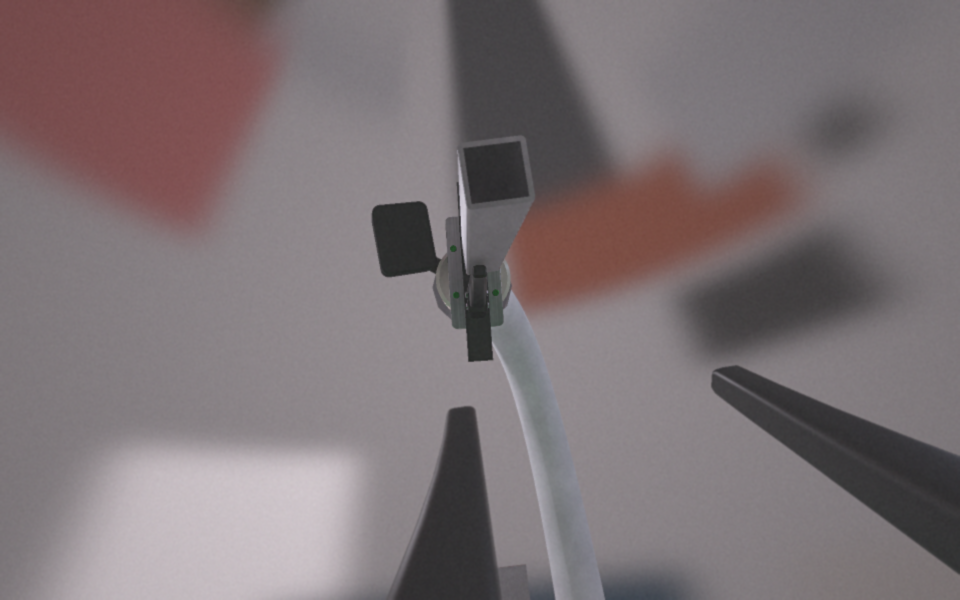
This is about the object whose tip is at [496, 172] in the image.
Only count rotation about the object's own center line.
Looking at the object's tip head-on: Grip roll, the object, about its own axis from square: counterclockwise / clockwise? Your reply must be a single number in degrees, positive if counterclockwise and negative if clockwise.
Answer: 5
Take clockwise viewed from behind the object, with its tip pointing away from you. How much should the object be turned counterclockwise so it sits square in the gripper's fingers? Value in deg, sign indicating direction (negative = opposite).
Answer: 5
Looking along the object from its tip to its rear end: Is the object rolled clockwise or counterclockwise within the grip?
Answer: Counterclockwise
